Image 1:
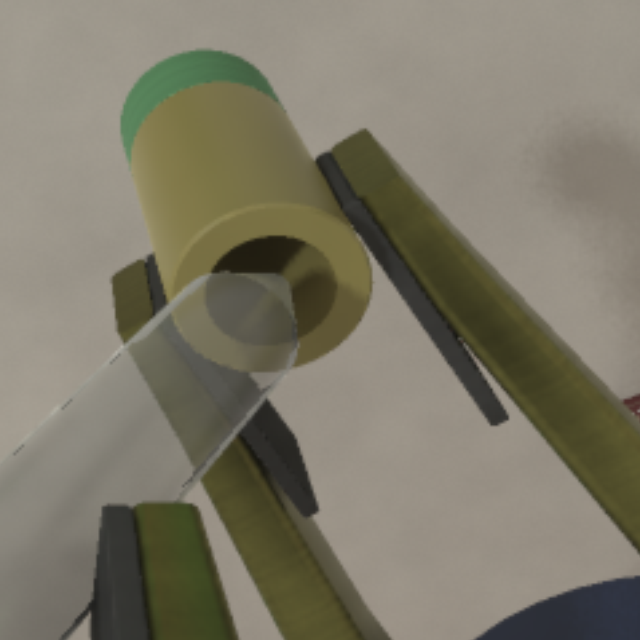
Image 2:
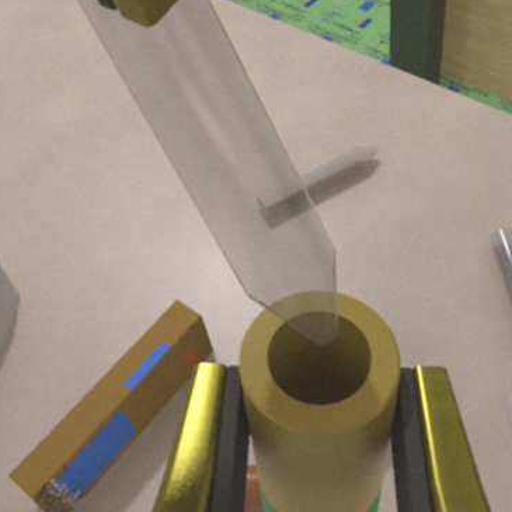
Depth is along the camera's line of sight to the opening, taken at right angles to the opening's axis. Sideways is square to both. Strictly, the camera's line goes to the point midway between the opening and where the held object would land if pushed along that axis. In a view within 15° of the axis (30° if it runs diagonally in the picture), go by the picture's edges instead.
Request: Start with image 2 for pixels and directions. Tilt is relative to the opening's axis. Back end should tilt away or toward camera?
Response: toward
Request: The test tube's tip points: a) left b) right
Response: b
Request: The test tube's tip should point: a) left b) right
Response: a
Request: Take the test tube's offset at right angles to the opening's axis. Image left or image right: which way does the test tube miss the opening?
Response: Image right
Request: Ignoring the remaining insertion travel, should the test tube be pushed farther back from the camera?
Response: No.
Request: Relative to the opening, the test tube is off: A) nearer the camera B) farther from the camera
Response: B
